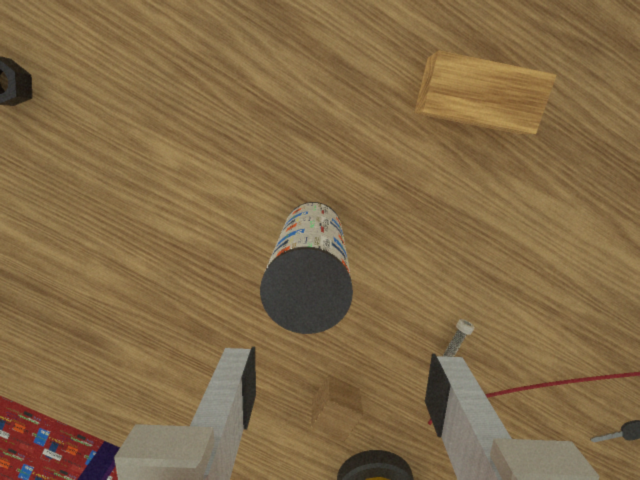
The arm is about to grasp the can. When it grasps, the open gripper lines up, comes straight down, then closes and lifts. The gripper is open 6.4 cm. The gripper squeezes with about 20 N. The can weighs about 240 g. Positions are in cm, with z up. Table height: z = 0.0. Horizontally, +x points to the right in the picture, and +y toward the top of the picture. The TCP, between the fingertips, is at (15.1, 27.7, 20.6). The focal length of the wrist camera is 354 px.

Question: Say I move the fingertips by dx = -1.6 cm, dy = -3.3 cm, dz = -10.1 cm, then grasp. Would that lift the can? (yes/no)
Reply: no

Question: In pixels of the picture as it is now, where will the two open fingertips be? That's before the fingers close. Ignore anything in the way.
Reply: (263, 314) and (358, 317)

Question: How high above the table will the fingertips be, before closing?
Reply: 10.5 cm
